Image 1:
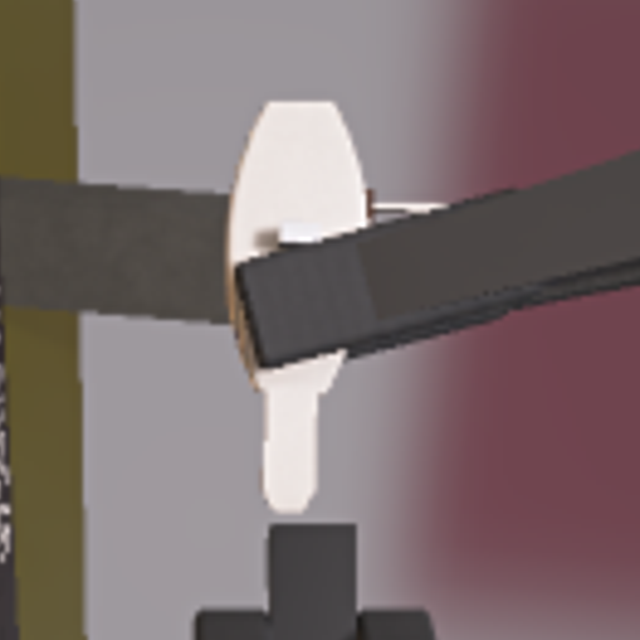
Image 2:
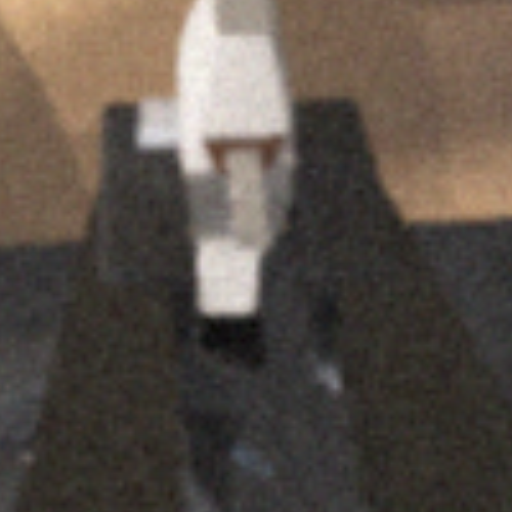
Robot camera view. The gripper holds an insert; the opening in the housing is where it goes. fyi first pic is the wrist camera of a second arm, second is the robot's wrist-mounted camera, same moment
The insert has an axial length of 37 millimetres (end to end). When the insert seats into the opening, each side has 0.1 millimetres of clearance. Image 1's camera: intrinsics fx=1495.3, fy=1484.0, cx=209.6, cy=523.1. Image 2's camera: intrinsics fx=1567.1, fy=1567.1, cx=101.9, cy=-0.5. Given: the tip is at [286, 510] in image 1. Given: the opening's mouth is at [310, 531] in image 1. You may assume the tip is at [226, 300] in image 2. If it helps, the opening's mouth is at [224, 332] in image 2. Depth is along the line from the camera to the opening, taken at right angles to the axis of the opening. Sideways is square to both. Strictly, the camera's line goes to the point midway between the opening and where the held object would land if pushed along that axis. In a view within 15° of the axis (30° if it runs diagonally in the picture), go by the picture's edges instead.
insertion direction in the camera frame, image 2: [-0.19, 0.74, 0.65]
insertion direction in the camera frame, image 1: [0.00, 0.98, -0.19]
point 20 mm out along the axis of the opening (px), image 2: [281, 188]
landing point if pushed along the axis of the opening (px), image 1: [287, 531]
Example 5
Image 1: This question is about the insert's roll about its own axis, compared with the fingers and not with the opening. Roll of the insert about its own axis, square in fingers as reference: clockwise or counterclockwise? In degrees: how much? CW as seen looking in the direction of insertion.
0°
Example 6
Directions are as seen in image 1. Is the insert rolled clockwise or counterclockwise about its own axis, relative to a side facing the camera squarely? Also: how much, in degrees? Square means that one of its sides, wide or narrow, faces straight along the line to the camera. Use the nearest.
Can't tell exactly from this view: probably between 8° clockwise and 38° counterclockwise. A closer look or another angle would help.
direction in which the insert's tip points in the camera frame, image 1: [-0.03, 1.00, 0.02]
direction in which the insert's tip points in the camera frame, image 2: [0.02, 0.73, 0.68]
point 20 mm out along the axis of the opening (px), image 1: [307, 325]
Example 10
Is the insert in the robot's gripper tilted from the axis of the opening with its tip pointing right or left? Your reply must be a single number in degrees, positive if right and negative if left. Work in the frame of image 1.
-2
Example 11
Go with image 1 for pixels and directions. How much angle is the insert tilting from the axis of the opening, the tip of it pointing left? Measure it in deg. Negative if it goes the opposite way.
2
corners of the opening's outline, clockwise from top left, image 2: [197, 308], [247, 314], [251, 357], [200, 351]
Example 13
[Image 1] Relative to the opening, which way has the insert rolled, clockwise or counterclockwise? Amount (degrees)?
0°
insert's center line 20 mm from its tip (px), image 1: [293, 294]
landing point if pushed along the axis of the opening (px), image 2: [221, 313]
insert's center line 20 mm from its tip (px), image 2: [233, 156]
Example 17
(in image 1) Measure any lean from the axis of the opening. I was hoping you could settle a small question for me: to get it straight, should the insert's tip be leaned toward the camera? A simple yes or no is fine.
Yes
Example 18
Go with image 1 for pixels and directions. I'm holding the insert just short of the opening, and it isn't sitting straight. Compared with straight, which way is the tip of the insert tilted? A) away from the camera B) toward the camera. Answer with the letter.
A
